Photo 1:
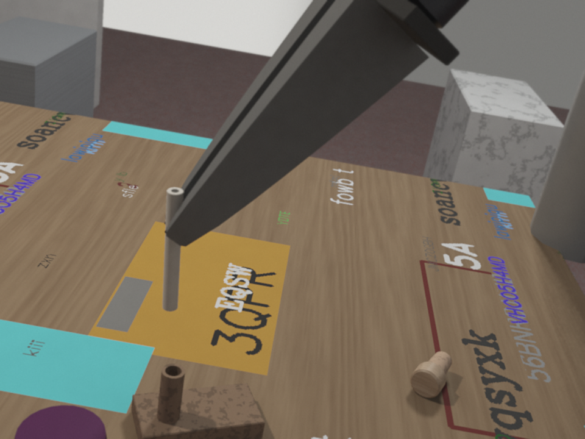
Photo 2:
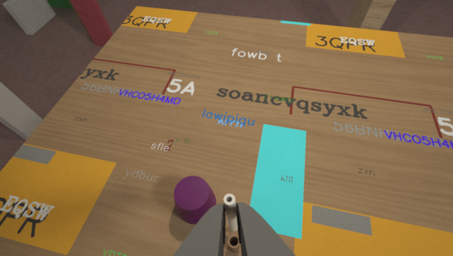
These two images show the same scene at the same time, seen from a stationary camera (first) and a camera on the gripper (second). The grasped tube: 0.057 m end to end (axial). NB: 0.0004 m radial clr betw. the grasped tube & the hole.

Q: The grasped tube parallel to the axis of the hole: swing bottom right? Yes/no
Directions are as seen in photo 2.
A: no
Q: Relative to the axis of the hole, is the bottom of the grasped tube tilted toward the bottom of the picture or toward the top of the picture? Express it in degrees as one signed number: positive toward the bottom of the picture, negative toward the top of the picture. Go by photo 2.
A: 3
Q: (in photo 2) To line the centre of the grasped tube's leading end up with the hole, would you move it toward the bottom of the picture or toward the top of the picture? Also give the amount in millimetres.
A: down, 5 mm
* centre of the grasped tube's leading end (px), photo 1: (170, 306)
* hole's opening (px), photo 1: (173, 370)
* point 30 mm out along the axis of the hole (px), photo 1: (179, 316)
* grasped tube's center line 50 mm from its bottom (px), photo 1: (174, 206)
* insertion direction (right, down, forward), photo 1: [-0.16, 0.89, 0.42]
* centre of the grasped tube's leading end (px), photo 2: (233, 226)
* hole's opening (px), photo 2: (233, 241)
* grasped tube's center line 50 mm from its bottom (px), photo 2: (229, 203)
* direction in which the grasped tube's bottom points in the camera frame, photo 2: [0.07, 0.61, 0.79]
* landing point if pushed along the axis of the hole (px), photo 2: (233, 235)
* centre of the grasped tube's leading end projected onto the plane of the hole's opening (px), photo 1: (163, 370)
